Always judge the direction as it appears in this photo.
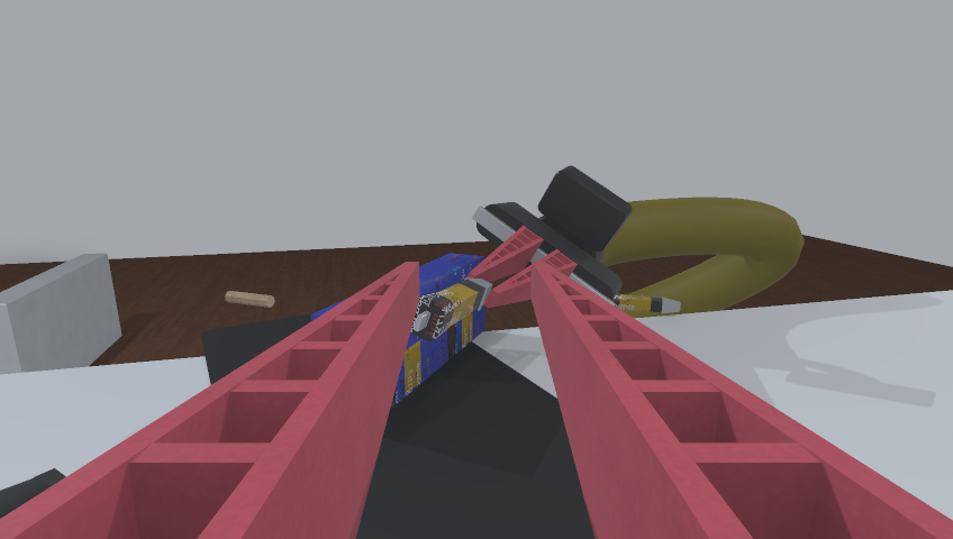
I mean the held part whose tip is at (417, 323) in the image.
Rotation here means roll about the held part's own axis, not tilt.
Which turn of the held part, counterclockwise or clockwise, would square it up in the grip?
Clockwise
